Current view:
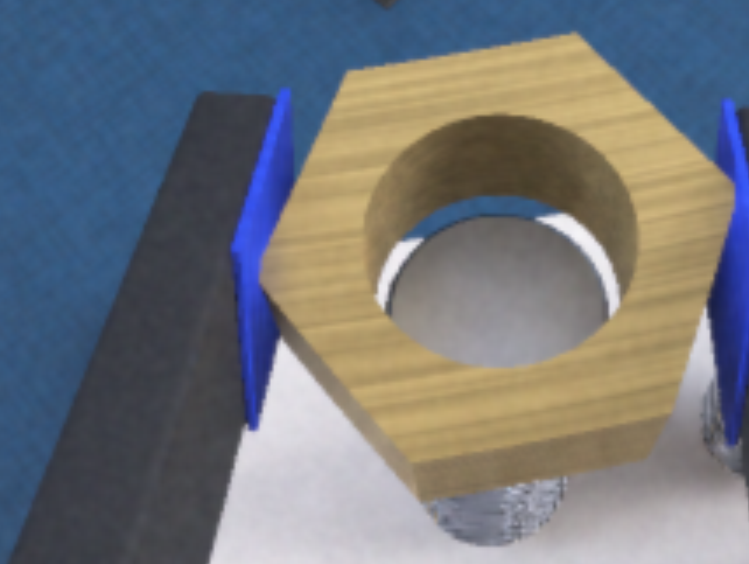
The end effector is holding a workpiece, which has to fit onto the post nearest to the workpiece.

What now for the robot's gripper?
It's lined up and straight, so push it straight on.

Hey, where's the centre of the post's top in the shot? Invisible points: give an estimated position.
(497, 312)

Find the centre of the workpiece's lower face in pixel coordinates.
(497, 305)

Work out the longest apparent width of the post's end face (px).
212 px

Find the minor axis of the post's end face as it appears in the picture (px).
195 px

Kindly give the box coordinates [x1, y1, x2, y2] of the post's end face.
[391, 216, 603, 412]

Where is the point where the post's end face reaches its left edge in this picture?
(391, 308)

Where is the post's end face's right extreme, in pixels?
(603, 314)

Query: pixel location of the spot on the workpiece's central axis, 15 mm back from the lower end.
(499, 256)

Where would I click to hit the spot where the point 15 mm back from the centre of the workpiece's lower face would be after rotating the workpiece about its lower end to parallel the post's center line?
(499, 256)

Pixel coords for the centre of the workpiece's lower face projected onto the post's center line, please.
(497, 308)

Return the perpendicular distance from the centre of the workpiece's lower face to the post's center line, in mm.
0.3 mm
